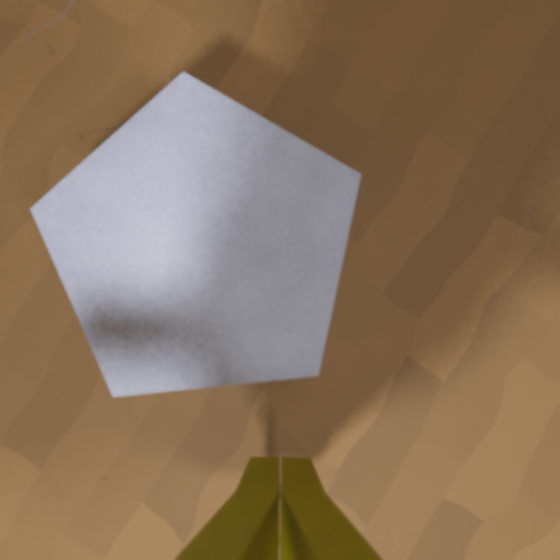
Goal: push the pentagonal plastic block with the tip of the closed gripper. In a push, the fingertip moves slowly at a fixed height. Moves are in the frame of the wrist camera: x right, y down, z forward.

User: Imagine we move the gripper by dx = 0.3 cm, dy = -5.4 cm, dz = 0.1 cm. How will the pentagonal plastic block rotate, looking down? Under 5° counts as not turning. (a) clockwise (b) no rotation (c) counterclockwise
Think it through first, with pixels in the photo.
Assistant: The push goes from (280, 491) to (293, 262).
In the photo, it goes mostly up.
The center of mass is at (211, 250).
The push's line passes right of the center of mass.
Pushing up, right of the center of mass, turns it counterclockwise.
Answer: c

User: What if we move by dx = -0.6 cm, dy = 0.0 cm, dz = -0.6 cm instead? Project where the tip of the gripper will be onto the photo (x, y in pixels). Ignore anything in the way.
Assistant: (253, 502)
